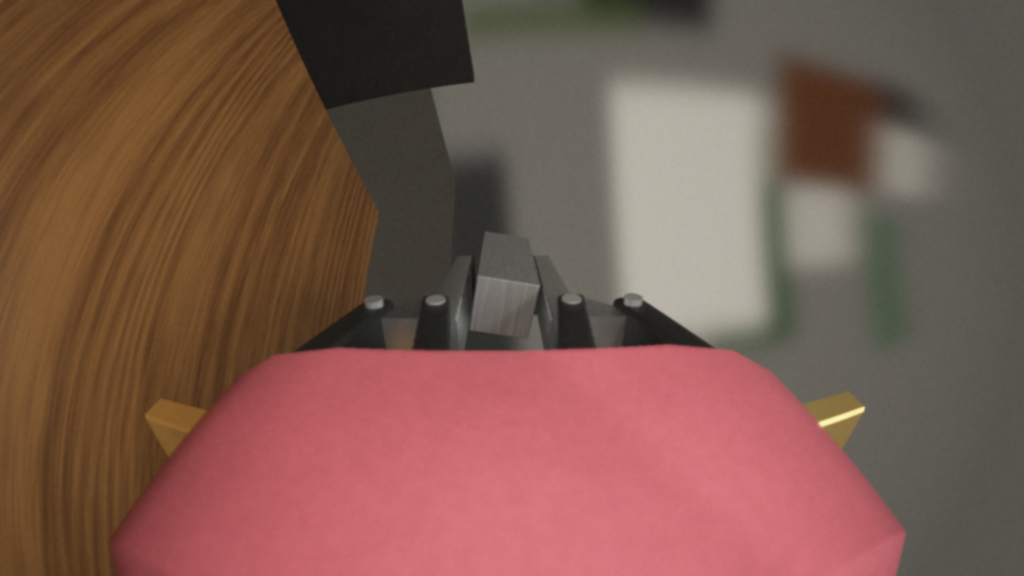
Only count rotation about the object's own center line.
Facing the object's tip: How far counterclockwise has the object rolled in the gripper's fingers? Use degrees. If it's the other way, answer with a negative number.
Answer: 10

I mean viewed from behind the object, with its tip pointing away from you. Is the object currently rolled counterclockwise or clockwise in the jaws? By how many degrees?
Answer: clockwise, 10°

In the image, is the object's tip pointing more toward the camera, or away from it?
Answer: away

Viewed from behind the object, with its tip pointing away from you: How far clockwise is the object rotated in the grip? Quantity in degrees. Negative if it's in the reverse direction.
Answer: 10
